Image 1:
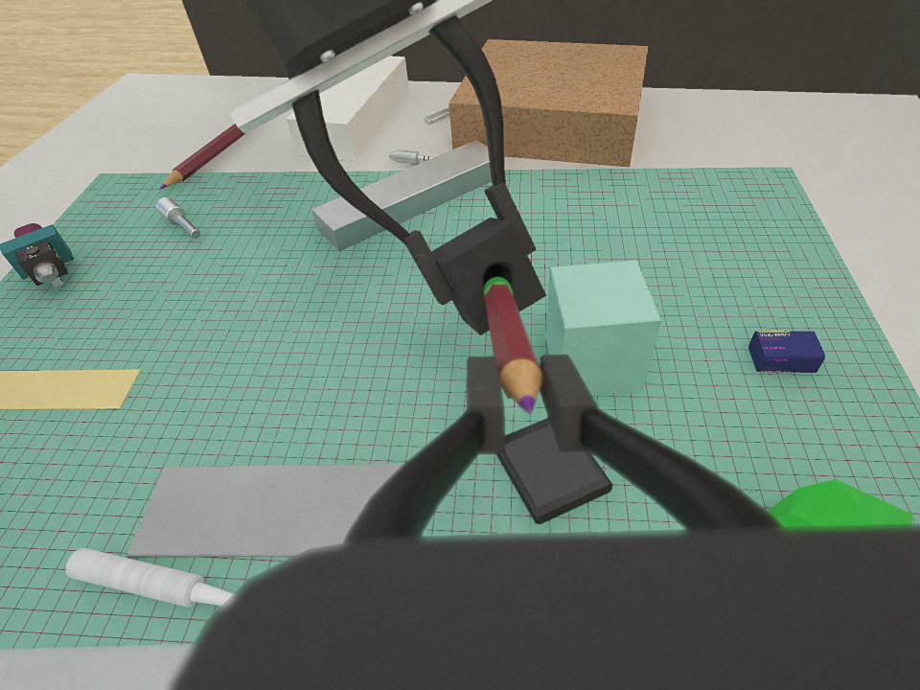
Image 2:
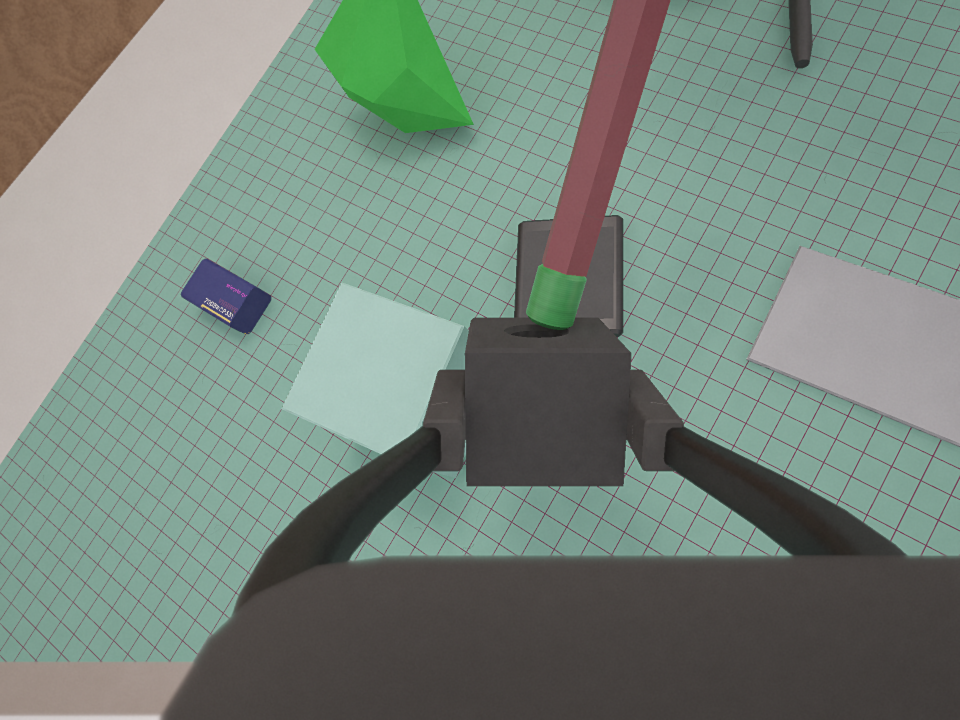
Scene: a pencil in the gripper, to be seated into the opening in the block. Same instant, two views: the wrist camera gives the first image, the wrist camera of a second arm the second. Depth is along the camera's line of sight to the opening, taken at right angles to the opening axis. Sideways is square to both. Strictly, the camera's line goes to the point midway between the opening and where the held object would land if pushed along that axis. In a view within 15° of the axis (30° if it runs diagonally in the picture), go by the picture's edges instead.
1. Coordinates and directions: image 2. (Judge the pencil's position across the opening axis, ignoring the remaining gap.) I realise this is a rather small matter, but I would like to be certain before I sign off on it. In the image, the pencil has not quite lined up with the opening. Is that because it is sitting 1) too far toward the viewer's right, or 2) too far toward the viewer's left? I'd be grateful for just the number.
1
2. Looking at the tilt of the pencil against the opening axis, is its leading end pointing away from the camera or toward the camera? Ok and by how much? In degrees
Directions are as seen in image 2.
Away, 6°
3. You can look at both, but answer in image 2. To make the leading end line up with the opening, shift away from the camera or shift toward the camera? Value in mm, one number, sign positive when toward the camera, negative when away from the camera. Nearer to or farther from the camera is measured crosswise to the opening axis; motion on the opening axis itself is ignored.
3.3
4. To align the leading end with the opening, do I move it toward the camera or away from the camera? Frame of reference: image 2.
Toward
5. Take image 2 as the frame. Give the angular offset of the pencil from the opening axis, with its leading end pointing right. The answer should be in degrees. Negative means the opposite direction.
-14
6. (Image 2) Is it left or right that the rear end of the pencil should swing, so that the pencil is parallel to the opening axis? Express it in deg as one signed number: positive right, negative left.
-14
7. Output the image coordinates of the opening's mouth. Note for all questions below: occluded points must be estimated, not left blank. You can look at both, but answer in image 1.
(498, 279)
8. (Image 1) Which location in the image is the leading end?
(497, 290)
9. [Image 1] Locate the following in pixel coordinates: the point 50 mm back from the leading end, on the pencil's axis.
(505, 319)
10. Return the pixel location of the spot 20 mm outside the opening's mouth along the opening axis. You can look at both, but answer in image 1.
(515, 288)
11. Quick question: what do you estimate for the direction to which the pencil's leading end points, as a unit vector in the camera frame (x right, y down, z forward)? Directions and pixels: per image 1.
[-0.01, -0.29, 0.96]
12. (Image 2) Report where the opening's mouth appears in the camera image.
(536, 330)
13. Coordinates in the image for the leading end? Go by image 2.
(548, 322)
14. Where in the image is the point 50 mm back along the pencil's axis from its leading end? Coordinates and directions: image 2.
(617, 83)
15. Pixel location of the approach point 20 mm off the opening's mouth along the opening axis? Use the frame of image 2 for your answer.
(538, 237)
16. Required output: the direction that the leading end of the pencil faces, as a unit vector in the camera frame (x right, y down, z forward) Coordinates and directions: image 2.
[-0.23, 0.90, 0.37]
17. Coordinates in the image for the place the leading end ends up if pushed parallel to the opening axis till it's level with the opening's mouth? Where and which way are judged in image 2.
(548, 328)
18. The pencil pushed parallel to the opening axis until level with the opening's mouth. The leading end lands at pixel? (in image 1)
(496, 289)
